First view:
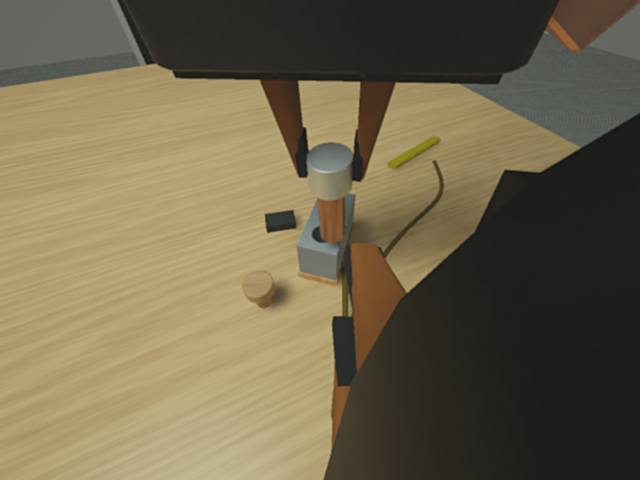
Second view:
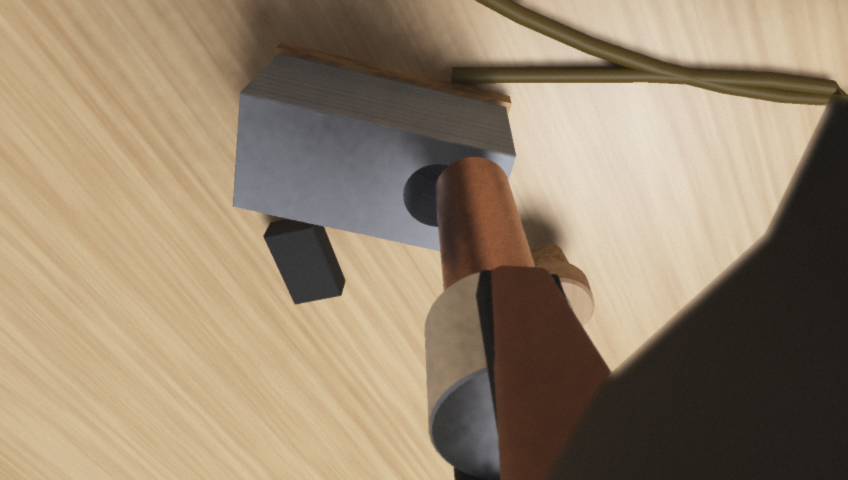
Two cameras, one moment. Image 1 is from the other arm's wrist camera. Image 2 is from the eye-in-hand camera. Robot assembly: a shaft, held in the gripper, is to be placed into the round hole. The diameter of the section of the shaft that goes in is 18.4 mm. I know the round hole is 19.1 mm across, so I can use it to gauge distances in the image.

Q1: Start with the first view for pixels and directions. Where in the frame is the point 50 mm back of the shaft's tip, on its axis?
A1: [330, 185]
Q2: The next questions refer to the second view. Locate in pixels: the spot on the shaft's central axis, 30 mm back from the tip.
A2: [485, 260]
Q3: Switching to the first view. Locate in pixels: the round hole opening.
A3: [323, 234]
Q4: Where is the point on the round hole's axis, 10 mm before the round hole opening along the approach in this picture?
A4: [322, 225]
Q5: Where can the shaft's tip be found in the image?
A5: [332, 233]
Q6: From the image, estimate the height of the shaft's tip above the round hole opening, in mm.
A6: 12.0 mm
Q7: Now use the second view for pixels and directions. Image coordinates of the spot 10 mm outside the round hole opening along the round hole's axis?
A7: [437, 214]
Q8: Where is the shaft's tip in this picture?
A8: [472, 190]
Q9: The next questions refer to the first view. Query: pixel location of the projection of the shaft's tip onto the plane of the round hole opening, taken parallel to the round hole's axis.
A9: [332, 242]
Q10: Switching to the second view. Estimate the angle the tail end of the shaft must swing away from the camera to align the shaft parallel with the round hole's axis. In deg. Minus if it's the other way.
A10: -2
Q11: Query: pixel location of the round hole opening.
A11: [438, 196]
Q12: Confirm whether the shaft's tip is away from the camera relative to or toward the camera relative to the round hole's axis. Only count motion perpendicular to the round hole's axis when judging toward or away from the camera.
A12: Toward
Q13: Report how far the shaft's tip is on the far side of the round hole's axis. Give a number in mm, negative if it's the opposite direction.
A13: -7.7
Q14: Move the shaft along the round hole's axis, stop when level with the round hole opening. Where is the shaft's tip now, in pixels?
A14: [471, 170]
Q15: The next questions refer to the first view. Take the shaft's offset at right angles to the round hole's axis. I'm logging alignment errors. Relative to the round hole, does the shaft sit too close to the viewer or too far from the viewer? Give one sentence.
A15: It sits too close to the viewer.
